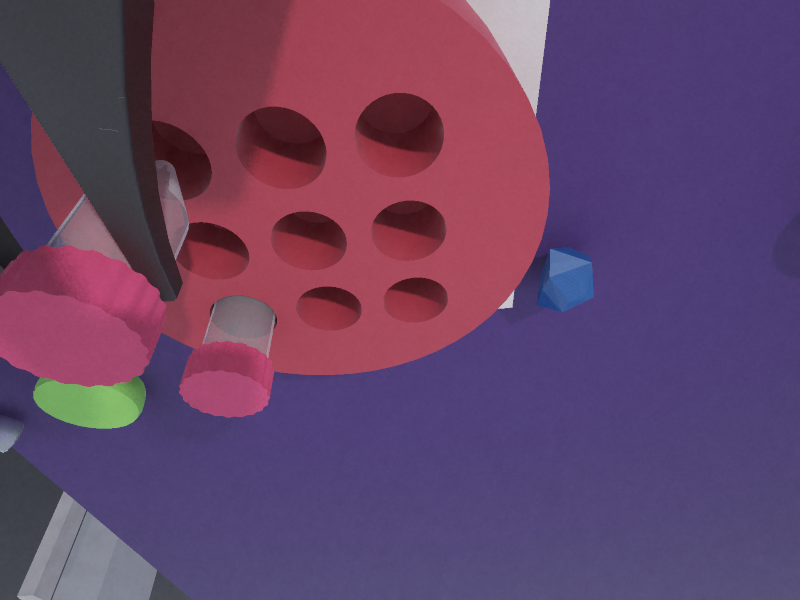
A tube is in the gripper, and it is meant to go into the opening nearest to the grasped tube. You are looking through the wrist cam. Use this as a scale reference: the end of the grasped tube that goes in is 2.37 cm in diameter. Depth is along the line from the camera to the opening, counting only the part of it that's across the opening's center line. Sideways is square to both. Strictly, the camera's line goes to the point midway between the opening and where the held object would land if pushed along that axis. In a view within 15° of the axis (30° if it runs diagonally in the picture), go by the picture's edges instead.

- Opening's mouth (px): (165, 163)
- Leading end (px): (164, 169)
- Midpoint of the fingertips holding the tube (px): (101, 297)
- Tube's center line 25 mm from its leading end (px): (134, 222)
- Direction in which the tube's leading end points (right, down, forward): [-0.05, -0.73, 0.68]
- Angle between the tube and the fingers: 90.3 deg
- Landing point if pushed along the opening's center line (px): (166, 164)

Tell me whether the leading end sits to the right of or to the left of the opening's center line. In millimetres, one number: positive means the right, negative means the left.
+0.6

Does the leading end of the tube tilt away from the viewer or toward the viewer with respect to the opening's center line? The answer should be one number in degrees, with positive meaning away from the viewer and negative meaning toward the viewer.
-0.1
